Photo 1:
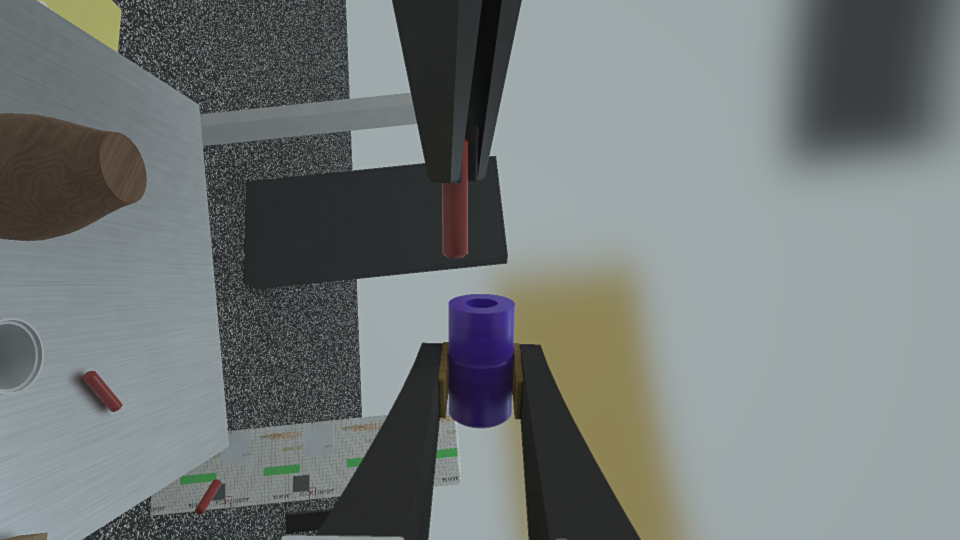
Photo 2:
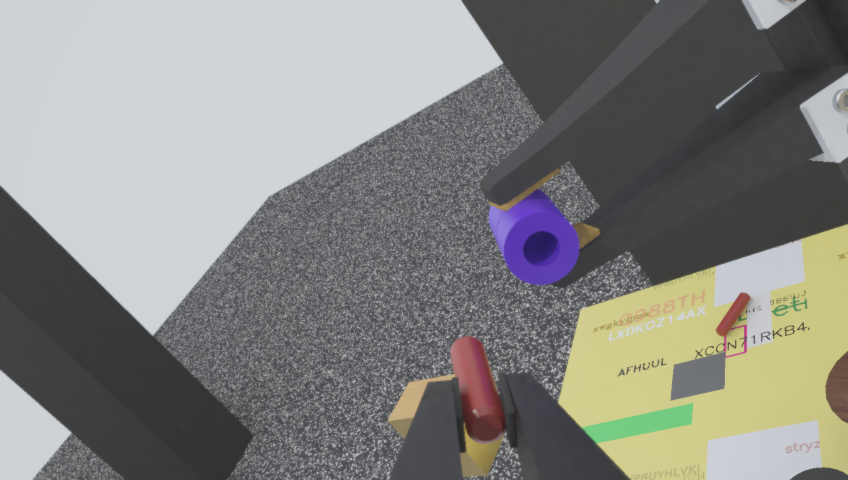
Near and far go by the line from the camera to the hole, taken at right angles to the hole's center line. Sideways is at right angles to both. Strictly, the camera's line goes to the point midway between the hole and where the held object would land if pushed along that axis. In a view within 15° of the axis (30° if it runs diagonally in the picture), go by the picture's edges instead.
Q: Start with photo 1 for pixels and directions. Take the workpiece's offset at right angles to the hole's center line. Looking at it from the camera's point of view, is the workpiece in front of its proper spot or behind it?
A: behind

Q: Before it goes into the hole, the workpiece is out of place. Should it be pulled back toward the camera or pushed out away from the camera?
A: Pulled back

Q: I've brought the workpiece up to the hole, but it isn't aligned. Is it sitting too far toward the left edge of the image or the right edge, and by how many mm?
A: The left edge, 7.6 mm

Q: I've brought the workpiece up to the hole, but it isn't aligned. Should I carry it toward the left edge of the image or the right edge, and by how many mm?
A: The right edge, 7.6 mm

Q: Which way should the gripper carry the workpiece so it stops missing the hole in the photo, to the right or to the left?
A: It should carry it to the right.
